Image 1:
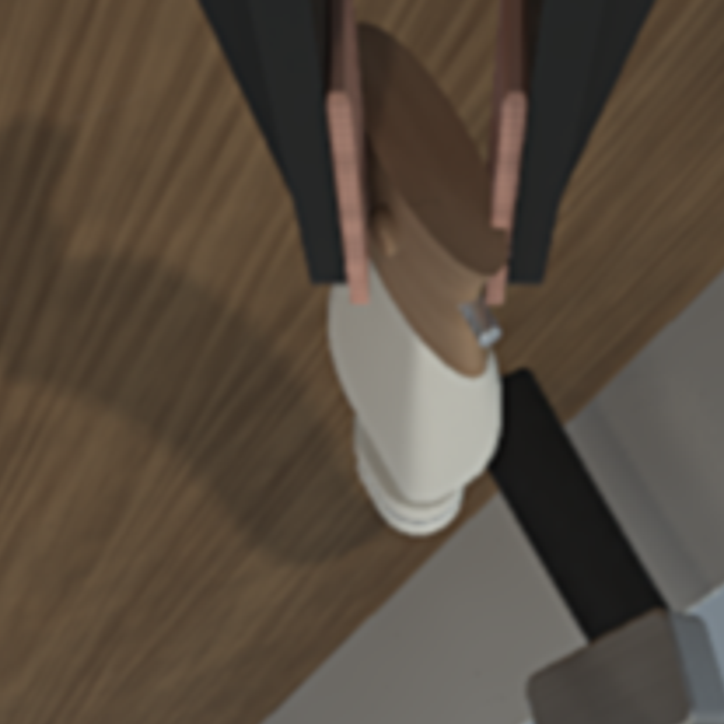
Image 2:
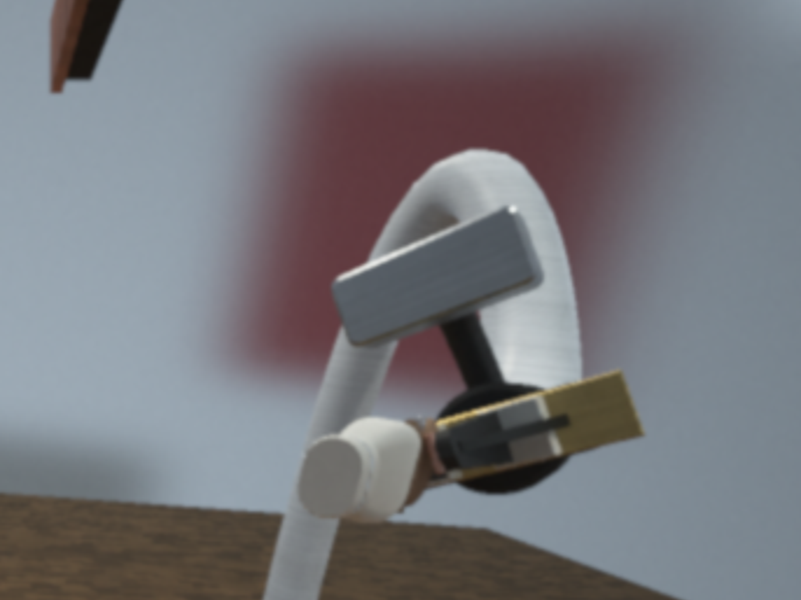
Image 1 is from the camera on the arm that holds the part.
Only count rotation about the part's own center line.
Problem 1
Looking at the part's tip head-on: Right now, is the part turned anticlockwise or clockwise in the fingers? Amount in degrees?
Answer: 29° clockwise

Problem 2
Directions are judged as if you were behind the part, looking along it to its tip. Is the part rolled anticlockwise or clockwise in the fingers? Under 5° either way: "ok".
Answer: Anticlockwise

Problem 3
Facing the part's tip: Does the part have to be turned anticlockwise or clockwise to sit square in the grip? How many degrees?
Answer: 29° anticlockwise

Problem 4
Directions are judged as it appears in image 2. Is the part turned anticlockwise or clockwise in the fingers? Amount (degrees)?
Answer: 29° clockwise
